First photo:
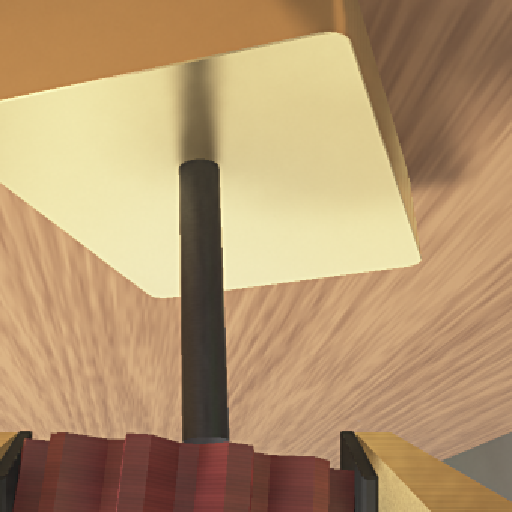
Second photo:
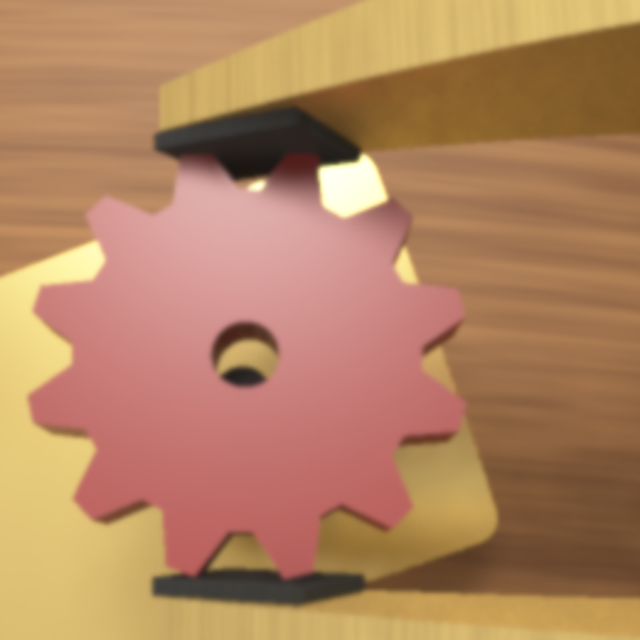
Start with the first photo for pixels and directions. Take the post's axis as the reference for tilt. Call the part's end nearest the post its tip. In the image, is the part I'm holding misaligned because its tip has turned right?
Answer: Yes

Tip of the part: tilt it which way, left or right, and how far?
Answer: 6.6° to the left

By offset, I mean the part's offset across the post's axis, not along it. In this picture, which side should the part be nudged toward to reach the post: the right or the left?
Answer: It should be nudged toward the right.

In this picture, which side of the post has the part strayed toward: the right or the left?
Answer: It has strayed toward the left.

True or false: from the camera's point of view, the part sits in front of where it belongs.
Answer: True
